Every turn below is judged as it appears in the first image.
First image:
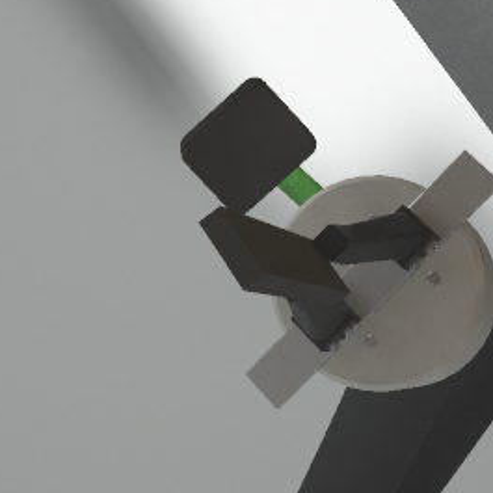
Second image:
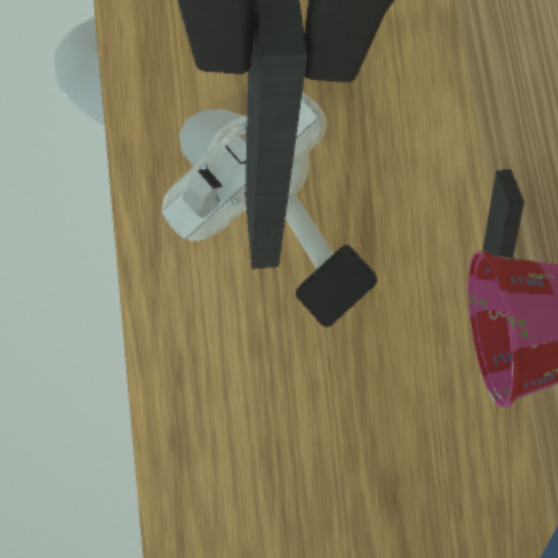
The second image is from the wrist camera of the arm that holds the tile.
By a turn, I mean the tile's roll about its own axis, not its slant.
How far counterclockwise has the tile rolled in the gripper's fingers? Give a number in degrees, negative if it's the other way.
-9
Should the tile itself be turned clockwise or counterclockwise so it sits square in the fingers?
counterclockwise
